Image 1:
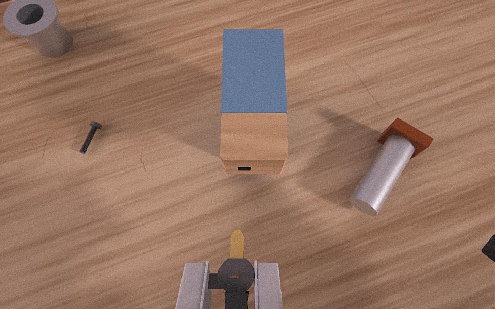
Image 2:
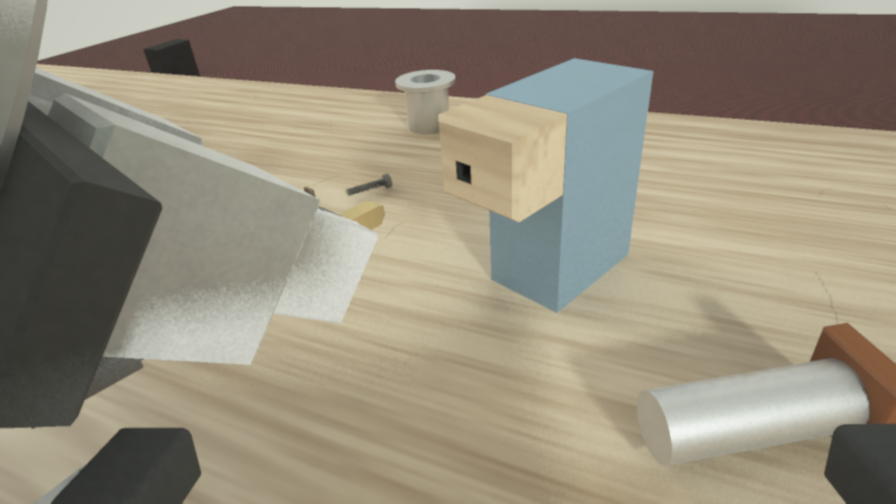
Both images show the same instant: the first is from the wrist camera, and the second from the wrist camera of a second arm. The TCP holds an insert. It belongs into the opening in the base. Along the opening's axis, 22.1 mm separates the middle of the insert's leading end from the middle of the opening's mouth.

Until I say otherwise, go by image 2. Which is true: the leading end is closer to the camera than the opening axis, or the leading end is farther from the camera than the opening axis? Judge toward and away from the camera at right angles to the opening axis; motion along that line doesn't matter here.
Farther

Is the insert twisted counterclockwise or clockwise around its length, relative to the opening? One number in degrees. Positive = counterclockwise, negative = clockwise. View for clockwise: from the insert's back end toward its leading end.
+2

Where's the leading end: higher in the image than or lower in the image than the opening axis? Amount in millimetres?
1 mm higher

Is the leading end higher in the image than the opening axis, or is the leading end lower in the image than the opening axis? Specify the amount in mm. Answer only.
1 mm higher
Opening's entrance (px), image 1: (244, 168)
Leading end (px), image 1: (237, 230)
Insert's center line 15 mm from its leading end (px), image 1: (236, 276)
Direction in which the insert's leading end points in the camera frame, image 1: [0.00, -0.95, 0.32]
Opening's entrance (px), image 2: (463, 172)
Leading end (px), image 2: (381, 208)
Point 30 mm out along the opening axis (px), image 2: (356, 226)
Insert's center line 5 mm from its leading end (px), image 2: (361, 218)
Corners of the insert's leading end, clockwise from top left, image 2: (376, 202), (383, 205), (385, 214), (378, 211)
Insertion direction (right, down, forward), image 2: [0.71, -0.43, 0.56]
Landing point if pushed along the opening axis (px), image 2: (456, 171)
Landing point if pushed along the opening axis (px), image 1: (238, 169)

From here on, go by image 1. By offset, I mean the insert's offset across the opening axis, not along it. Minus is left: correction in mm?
2 mm

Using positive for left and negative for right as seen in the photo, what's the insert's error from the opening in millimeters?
+2 mm
